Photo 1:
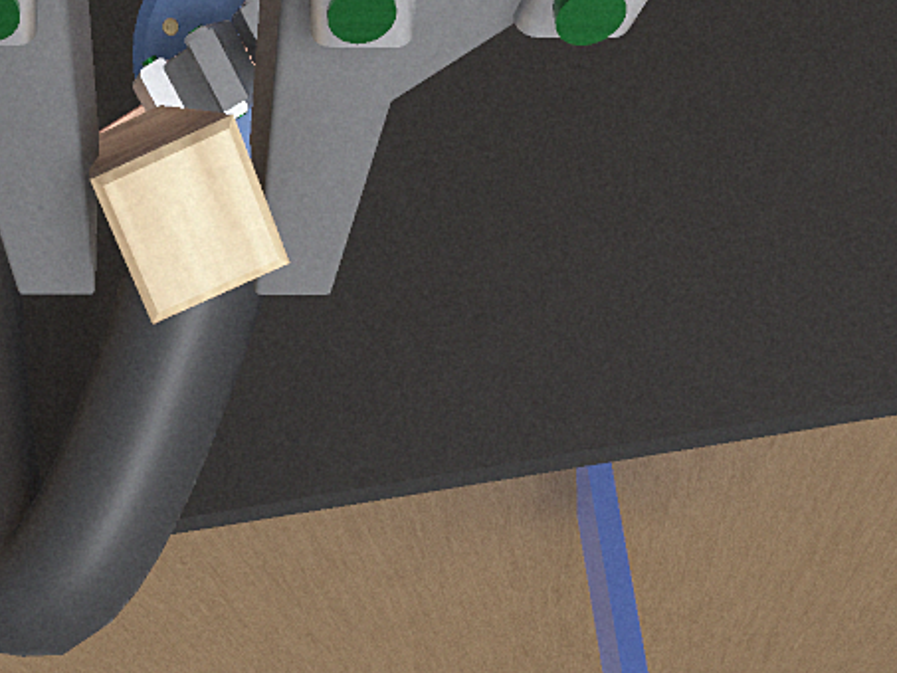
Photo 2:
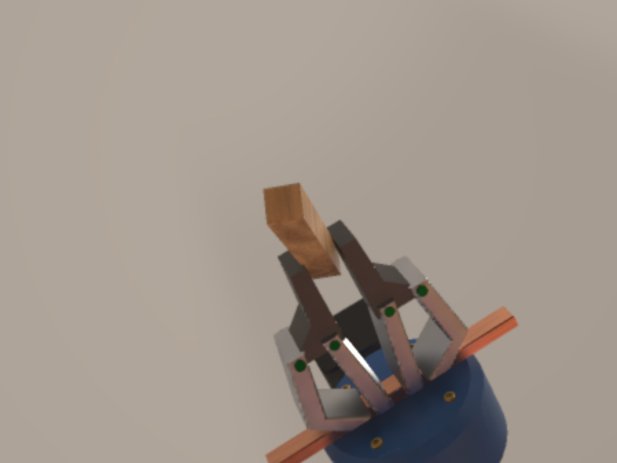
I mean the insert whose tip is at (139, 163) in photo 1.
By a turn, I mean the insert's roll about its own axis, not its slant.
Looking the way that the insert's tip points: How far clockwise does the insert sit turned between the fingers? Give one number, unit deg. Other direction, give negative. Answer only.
-23
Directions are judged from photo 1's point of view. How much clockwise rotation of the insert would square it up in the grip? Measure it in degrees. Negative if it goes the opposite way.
23
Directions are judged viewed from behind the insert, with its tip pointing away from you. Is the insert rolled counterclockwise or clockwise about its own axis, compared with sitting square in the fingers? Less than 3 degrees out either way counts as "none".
counterclockwise
